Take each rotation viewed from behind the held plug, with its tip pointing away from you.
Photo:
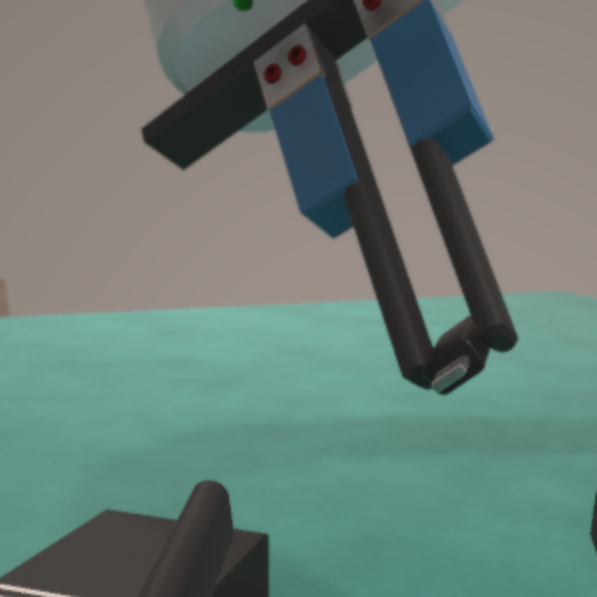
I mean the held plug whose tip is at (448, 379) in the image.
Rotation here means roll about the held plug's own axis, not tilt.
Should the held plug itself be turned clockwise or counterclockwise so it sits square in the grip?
Counterclockwise
